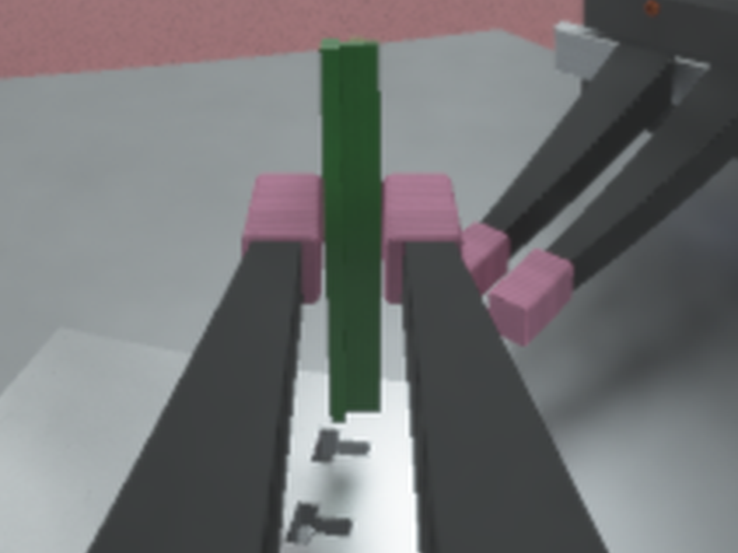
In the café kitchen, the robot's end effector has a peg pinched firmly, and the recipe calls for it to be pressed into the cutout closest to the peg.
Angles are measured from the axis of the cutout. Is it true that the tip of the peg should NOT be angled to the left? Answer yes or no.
no
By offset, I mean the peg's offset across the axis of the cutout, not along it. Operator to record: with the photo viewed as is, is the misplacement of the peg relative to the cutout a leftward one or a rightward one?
Rightward
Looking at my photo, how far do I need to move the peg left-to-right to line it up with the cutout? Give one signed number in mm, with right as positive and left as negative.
-2.1 mm
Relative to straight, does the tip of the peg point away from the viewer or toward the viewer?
toward
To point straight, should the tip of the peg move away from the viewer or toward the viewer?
away
